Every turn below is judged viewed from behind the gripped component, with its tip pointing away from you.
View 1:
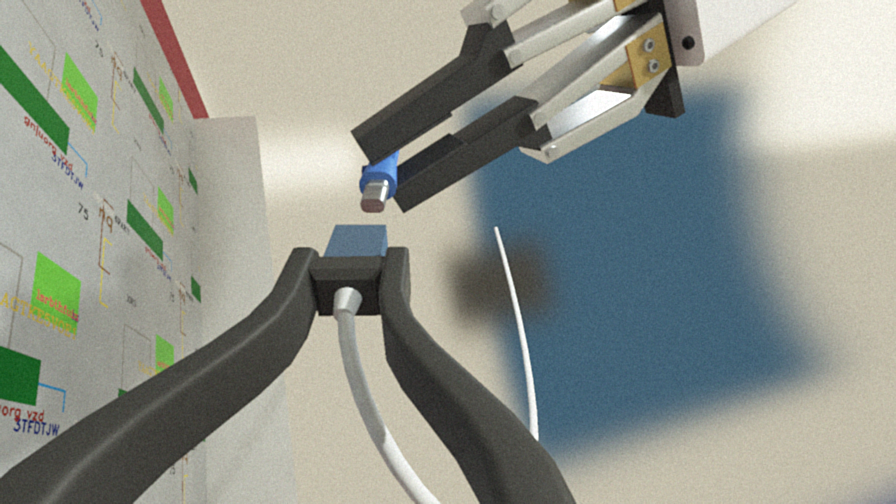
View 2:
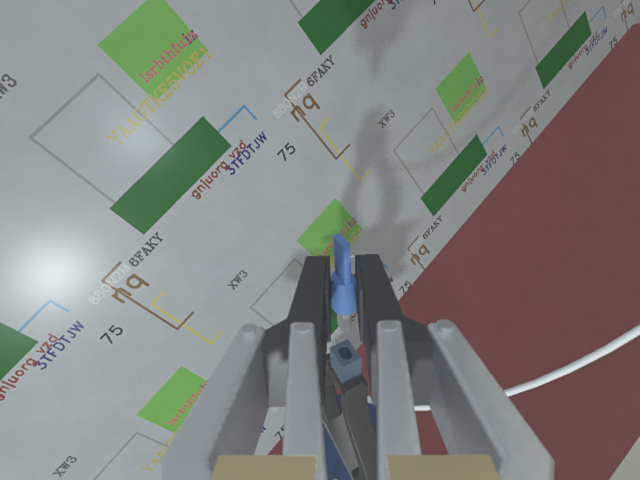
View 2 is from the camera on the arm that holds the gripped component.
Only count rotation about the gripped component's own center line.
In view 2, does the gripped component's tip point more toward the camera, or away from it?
away
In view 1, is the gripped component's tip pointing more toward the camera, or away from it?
toward
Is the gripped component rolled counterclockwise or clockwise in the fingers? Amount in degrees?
counterclockwise, 28°
